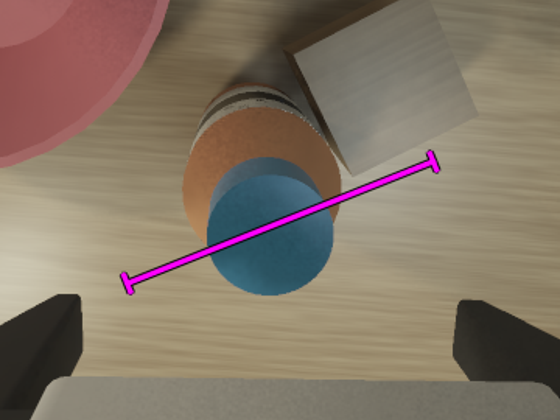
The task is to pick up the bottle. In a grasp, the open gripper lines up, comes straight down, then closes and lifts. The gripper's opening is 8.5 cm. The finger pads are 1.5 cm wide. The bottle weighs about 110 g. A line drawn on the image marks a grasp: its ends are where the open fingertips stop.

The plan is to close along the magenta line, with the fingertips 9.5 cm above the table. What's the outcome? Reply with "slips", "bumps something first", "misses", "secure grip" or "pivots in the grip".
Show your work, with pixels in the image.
Open fingertips: (127, 283) and (433, 161)
Way in: clear.
The fingers overlap it by 2.3 cm from their tips.
Width at the pads: 3.1 cm
Once gripped, the pads press on it about 25° from head-on.
Weight: about 110 g
Center of mass: (257, 165), 0.6 cm horizontally from the middle of where it's gripped
The pads can hold that.
Answer: secure grip
